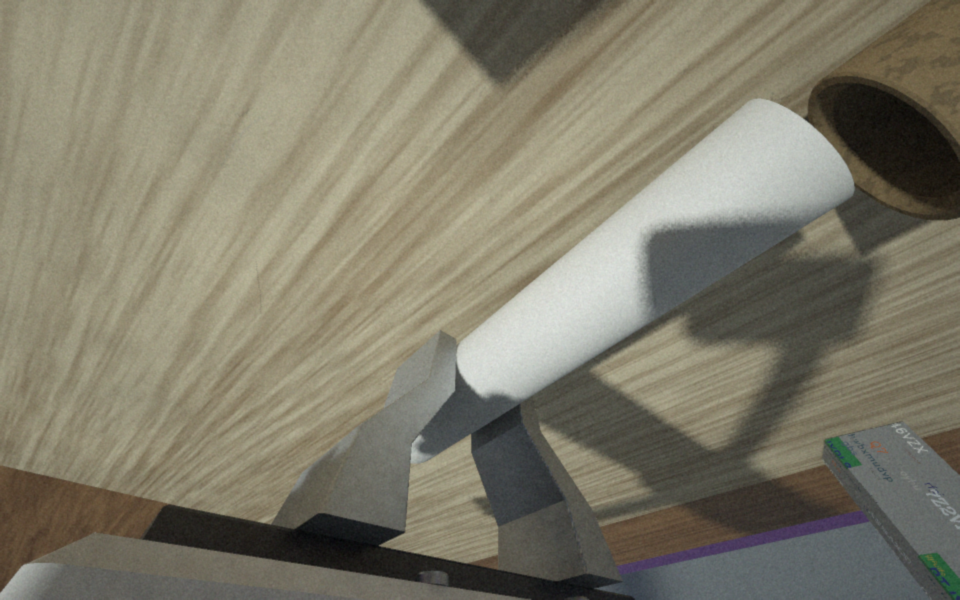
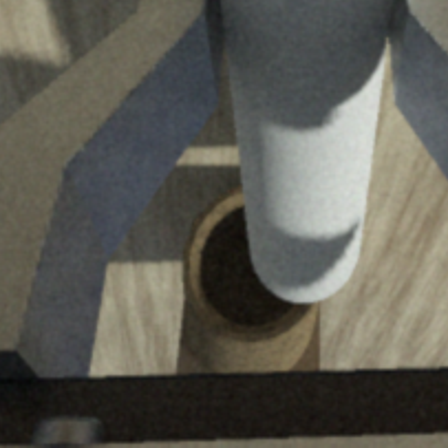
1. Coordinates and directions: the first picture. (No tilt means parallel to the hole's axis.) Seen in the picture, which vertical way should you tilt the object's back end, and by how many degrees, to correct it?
Up, 3°
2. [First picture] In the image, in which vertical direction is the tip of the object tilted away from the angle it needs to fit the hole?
Up
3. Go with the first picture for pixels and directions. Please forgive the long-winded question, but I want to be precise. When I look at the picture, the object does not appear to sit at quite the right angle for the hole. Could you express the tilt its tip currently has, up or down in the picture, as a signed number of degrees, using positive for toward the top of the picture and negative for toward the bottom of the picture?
+3°
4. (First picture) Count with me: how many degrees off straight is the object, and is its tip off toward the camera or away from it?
2 degrees, toward the camera.
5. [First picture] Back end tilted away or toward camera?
away
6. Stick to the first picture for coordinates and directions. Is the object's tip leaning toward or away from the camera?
It's leaning toward the camera.
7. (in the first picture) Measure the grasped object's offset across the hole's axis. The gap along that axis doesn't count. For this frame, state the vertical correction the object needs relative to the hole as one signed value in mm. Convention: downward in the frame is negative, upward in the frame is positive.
-7.5 mm
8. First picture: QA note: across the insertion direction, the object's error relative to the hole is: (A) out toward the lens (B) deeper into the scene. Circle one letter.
A
